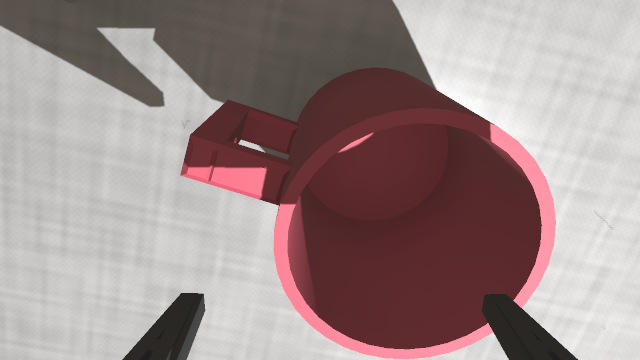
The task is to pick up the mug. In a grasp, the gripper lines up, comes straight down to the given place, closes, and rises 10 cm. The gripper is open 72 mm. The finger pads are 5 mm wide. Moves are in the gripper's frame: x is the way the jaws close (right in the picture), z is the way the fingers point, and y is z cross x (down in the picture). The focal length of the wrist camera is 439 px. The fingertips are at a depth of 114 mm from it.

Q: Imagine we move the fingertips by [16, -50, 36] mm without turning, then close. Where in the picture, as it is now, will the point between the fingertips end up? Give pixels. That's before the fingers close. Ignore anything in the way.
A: [394, 86]

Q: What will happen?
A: It slips out of the fingers as they lift.
